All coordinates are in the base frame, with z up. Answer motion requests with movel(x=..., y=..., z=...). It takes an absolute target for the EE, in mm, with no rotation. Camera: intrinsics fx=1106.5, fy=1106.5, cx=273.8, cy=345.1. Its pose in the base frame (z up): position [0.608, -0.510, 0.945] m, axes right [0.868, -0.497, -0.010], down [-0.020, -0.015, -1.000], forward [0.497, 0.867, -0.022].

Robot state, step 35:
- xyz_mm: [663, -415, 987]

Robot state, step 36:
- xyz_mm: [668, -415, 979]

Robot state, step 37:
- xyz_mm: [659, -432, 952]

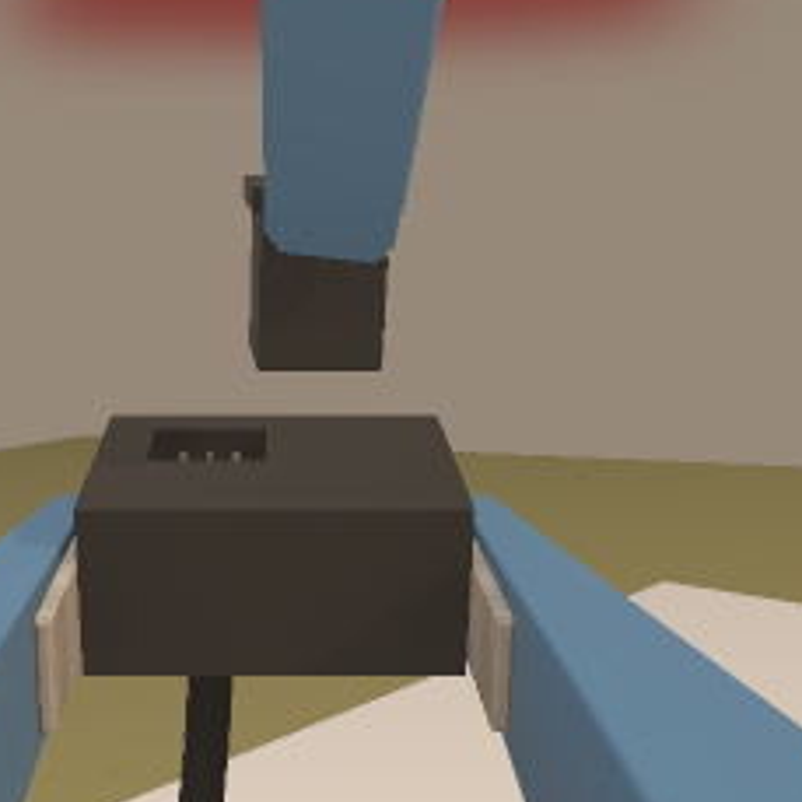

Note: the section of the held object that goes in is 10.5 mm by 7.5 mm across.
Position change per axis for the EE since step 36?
[-9, -17, -27]
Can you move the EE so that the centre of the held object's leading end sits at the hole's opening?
movel(x=654, y=-421, z=944)
